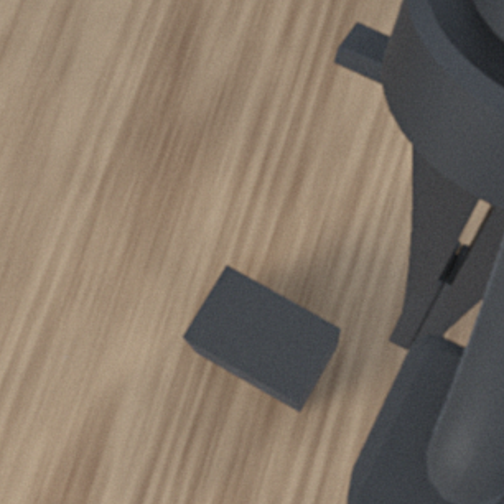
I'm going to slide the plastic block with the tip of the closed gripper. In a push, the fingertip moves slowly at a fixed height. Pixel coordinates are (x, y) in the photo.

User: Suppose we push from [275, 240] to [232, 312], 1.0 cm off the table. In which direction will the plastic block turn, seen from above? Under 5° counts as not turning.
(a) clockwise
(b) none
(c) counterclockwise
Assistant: c
